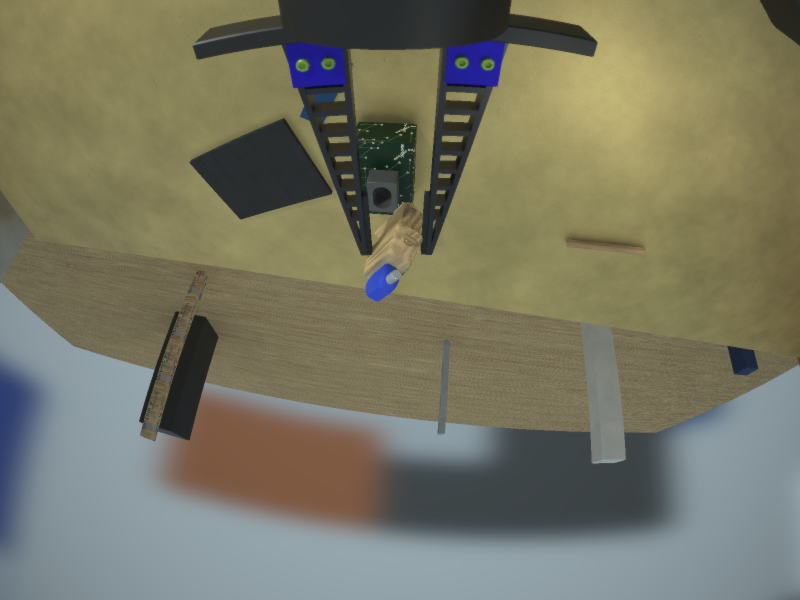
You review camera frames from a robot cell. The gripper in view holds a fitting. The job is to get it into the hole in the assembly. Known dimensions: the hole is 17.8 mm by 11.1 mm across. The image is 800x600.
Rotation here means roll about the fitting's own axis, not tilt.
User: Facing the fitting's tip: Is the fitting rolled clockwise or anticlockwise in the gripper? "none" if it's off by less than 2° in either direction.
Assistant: anticlockwise
